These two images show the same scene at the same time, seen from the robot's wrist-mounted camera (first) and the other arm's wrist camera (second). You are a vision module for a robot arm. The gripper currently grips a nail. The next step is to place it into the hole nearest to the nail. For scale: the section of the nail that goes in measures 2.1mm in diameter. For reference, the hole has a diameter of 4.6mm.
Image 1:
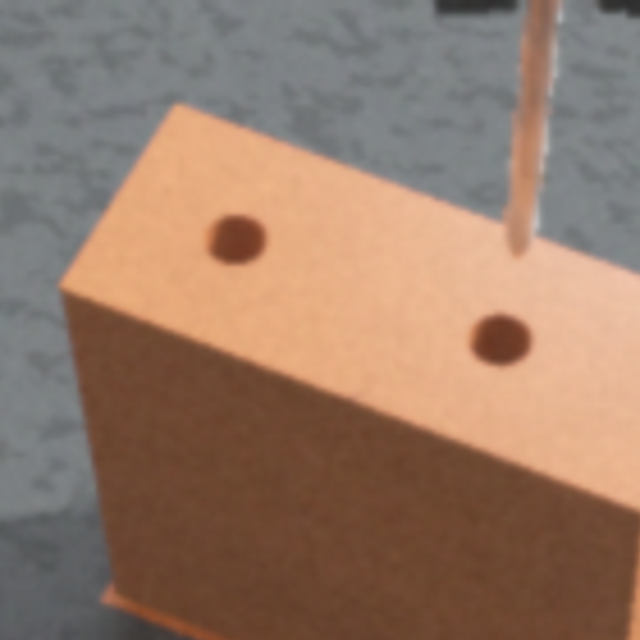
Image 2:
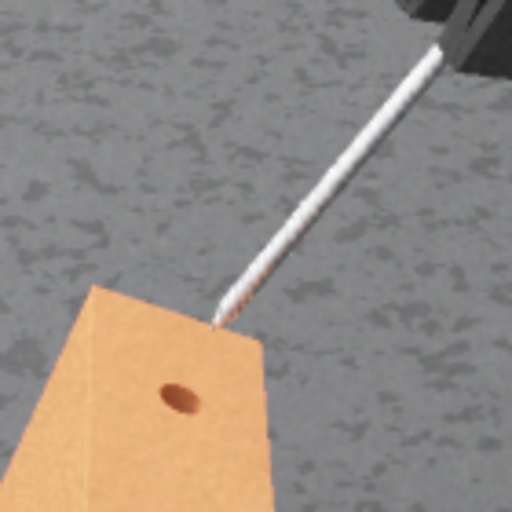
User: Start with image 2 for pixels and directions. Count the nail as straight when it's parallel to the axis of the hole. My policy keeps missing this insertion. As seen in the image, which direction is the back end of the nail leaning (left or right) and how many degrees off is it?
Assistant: Right, 13 degrees

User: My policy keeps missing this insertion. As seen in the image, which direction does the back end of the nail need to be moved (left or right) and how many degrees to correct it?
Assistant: Left, 13 degrees

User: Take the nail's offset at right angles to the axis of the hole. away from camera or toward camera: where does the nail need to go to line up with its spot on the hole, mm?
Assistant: toward camera, 0.8 mm

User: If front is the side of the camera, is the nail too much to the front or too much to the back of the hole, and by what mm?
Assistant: Too much to the back, 0.8 mm.

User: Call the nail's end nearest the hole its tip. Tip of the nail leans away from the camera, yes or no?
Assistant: No
